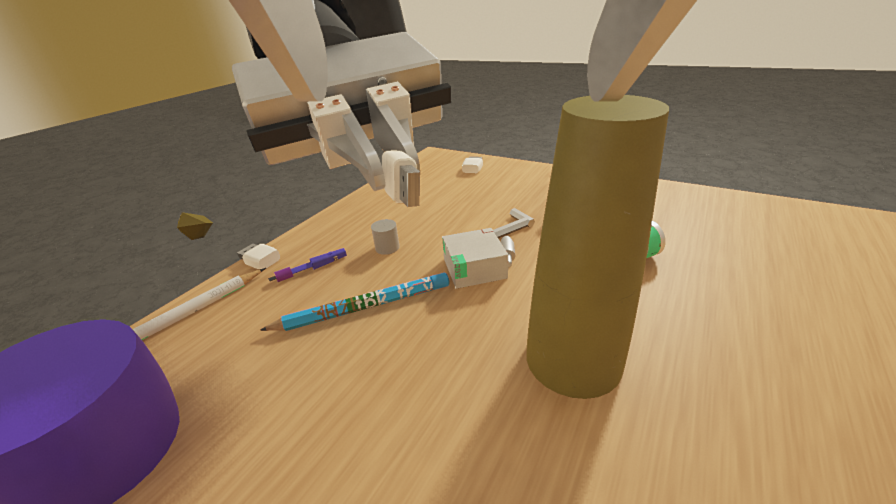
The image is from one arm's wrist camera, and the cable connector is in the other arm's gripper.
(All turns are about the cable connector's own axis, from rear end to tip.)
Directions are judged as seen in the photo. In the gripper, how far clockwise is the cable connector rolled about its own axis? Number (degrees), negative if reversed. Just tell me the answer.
+12
